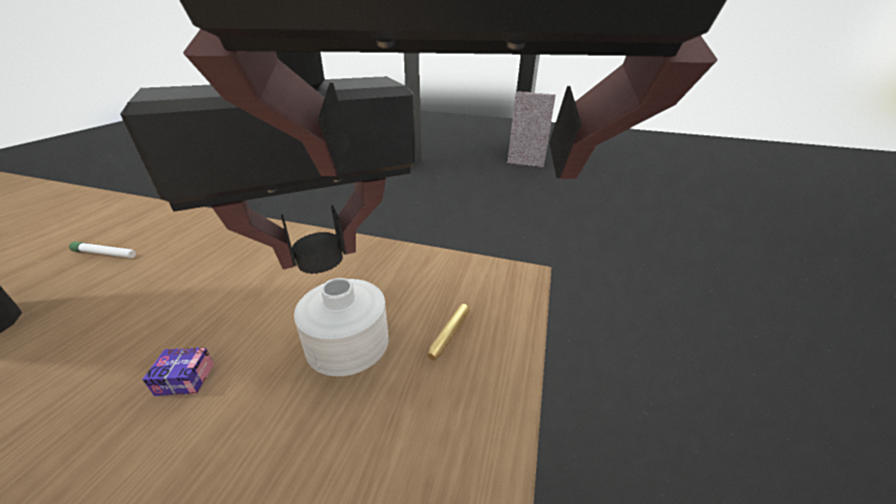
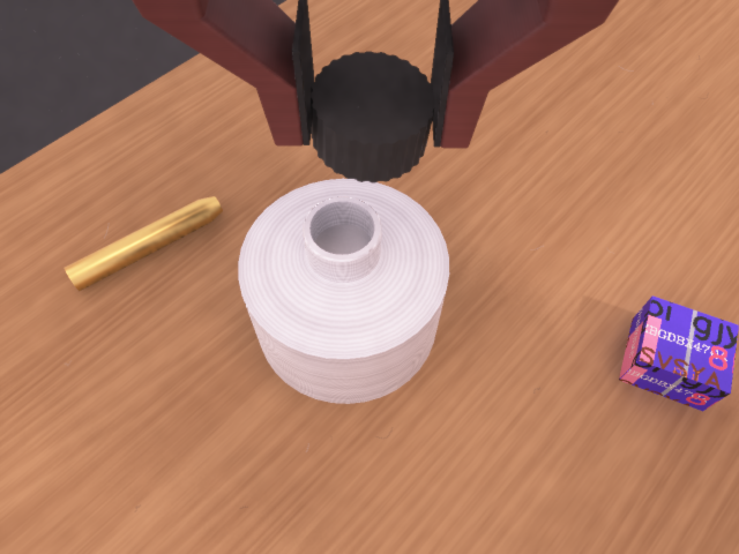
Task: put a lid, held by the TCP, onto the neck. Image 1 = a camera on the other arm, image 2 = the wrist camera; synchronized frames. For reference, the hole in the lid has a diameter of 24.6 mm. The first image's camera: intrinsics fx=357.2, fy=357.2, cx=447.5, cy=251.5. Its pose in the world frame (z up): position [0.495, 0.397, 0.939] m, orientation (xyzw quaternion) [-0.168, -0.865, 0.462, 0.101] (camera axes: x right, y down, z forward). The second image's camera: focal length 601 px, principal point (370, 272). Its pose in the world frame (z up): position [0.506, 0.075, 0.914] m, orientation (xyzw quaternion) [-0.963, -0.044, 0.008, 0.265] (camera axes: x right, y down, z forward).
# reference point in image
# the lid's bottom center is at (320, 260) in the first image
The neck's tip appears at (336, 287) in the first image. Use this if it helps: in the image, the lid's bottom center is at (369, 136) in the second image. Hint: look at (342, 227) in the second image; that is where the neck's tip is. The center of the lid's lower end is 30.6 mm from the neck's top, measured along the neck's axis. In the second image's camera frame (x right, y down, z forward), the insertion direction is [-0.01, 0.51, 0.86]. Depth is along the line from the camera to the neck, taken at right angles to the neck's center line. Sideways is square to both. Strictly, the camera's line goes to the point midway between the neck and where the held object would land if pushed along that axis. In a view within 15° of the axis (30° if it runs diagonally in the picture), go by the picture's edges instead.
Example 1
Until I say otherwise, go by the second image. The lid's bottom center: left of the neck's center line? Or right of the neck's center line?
right

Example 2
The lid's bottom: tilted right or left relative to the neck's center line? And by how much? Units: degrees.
4° left

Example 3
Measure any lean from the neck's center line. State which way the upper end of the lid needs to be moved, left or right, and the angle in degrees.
Left, 4 degrees

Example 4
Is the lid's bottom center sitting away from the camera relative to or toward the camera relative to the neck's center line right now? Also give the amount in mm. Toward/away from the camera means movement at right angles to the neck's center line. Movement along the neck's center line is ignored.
6.8 mm away

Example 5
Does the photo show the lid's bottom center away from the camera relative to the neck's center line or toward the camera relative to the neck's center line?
away
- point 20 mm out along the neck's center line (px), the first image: (332, 265)
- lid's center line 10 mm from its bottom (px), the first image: (317, 248)
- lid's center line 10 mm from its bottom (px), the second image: (372, 108)
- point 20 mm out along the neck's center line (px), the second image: (339, 183)
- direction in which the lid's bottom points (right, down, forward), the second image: [-0.07, 0.47, 0.88]
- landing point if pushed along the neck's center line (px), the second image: (368, 208)
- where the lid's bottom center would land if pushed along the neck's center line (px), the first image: (328, 295)

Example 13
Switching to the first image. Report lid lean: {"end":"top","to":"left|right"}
{"end":"top","to":"left"}

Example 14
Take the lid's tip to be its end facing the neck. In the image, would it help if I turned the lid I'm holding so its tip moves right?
No
